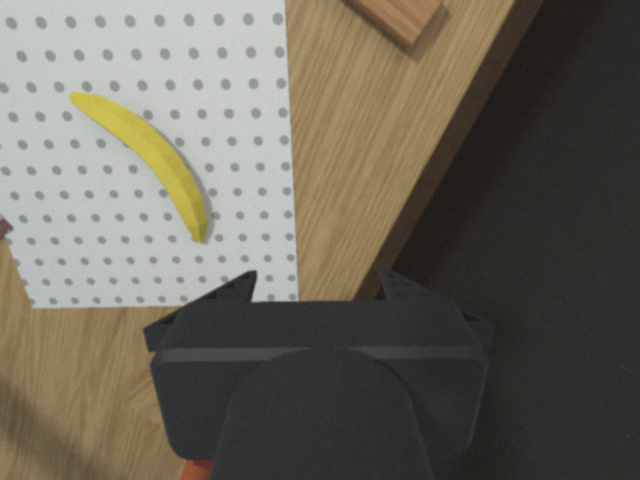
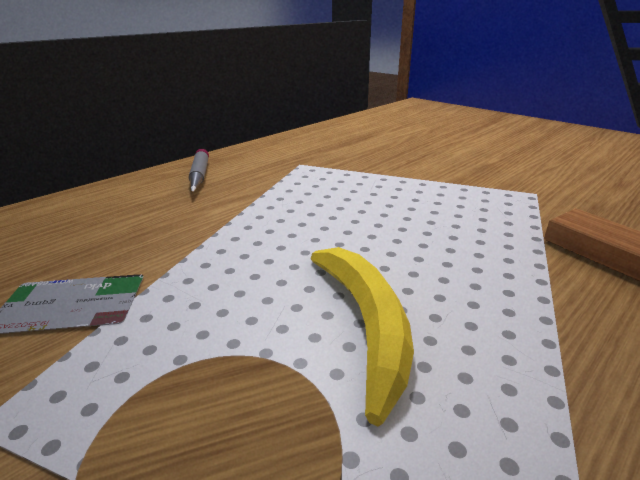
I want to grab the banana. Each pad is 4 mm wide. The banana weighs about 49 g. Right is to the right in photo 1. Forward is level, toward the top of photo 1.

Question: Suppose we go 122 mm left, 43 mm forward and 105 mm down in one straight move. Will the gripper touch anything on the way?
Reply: No
